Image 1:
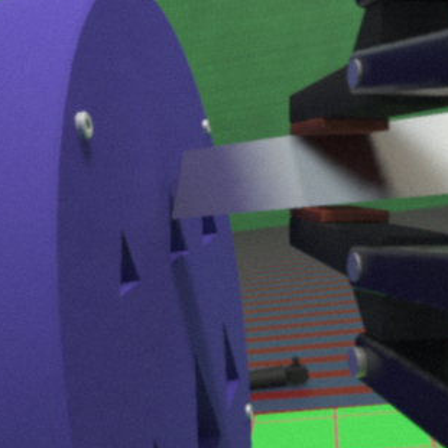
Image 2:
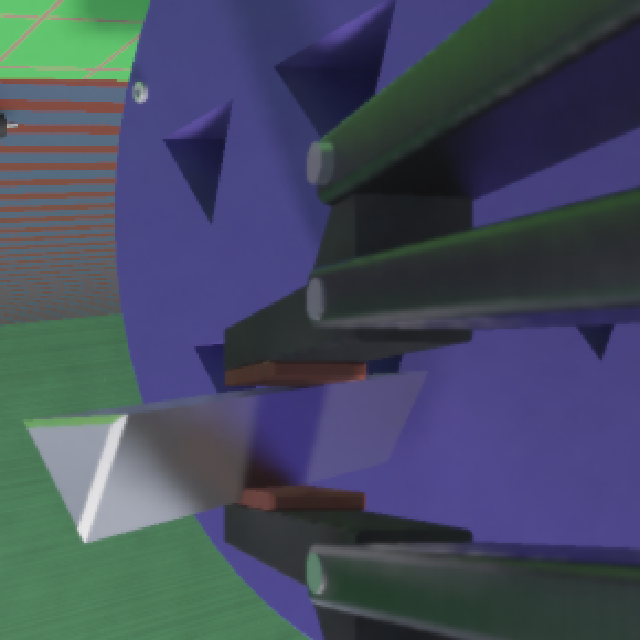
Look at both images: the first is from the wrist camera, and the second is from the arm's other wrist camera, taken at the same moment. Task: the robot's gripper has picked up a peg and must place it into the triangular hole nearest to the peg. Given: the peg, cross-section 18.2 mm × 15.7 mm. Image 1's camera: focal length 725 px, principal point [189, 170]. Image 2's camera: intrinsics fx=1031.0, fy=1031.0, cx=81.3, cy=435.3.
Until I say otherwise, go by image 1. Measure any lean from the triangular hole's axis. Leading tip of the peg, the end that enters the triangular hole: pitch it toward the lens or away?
Toward the lens

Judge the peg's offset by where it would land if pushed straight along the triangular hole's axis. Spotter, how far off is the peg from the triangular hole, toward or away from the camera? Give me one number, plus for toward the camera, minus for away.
+5.3 mm

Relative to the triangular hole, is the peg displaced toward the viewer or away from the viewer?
Toward the viewer

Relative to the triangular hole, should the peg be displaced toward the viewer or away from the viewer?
Away from the viewer

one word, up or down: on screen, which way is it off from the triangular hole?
up

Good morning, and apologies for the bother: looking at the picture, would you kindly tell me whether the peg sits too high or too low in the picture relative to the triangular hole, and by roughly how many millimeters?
Too high, by 9.6 mm

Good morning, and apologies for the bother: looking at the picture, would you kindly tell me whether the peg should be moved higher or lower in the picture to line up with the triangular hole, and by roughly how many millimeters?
Lower, by 9.6 mm

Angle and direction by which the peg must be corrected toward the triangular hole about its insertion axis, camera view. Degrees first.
4° counterclockwise

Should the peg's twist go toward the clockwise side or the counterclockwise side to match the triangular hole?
counterclockwise

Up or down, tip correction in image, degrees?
Down 2°

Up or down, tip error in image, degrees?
Up 2°
